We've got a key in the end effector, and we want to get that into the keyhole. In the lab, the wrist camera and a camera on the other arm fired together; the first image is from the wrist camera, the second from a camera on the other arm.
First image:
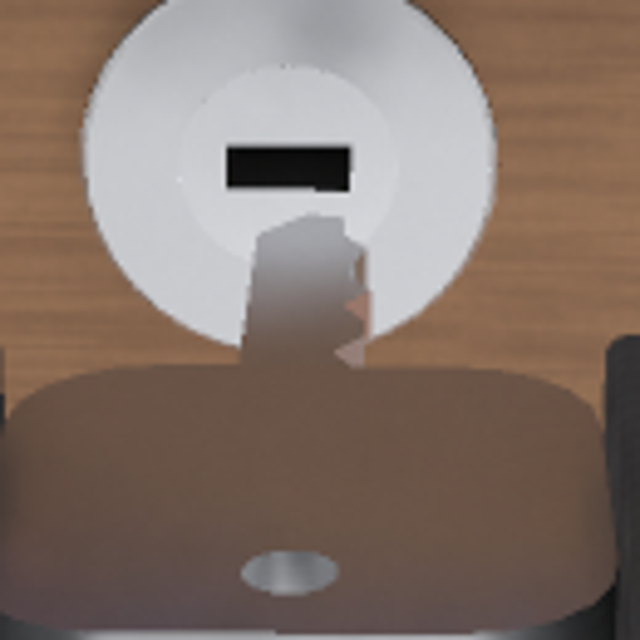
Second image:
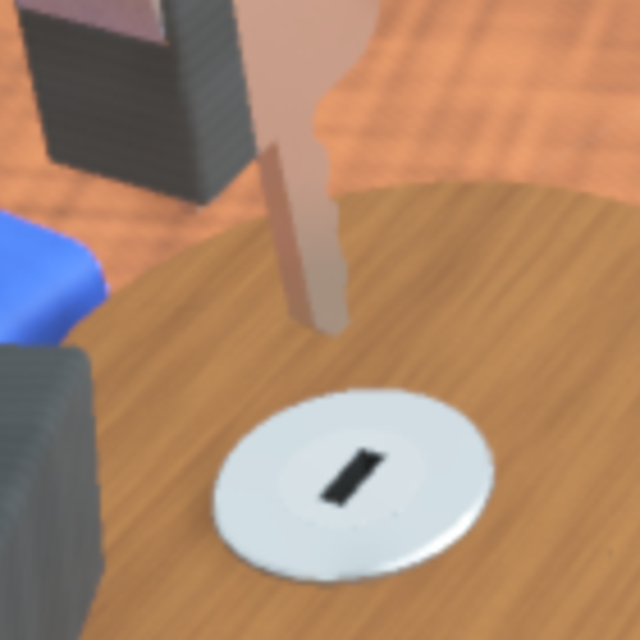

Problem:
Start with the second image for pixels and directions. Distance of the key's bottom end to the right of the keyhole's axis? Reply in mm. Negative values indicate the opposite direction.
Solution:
0.4
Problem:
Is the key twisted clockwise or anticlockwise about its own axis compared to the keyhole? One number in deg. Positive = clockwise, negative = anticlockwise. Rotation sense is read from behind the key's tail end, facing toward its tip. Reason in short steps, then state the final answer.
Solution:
Across its tip, its midline runs from (318, 324) to (342, 330)
Matched to the keyhole, that would run from (318, 324) to (342, 330)
So it's rolled about 0°
So: 0
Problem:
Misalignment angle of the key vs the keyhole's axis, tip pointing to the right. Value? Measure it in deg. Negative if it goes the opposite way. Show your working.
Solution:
Tip at (330, 327)
30 mm back along its center line: (270, 30)
If it were straight, that would be at (280, 33)
The difference has a component of 9.3 px to the left
At about 12.6 px/mm, that's 9.3 / 12.6 = 0.7 mm
Its tail end leans asin(0.7 / 30) = 1° that way, so its tip points to the right
So: 1
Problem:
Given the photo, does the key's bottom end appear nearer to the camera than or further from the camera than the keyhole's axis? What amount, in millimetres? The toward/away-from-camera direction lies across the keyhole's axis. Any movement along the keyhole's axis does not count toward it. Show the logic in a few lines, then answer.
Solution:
The second image: tip at (330, 327), keyhole at (352, 477)
The first image: tip at (324, 236), keyhole at (288, 167)
Let g be the gap along the axis, d the offset away from the second image's camera, and s the offset to the right in the second image
s ≈ 0.4 mm
In the second image it looks 13.0 mm out along the axis: 0.76 g + 0.65 d = 13.0
In the first image it looks 3.5 mm out along the axis: 0.36 g - 0.66 d + 0.65 s = 3.5
Solving: g = 14.5 mm, d = 3.0 mm
So: Further, 3.0 mm
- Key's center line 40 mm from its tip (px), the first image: (294, 562)
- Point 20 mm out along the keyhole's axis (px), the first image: (272, 302)
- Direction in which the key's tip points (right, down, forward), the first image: [-0.03, -0.29, 0.96]
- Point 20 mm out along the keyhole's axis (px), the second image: (321, 298)
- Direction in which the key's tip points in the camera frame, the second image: [0.09, 0.84, 0.53]
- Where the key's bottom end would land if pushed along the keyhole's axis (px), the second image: (352, 454)
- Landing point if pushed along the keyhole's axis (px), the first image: (332, 143)
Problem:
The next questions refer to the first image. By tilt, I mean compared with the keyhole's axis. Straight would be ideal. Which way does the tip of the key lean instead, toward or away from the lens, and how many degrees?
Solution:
Away from the lens, 2°
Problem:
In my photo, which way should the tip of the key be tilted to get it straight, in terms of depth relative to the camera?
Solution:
Toward the camera
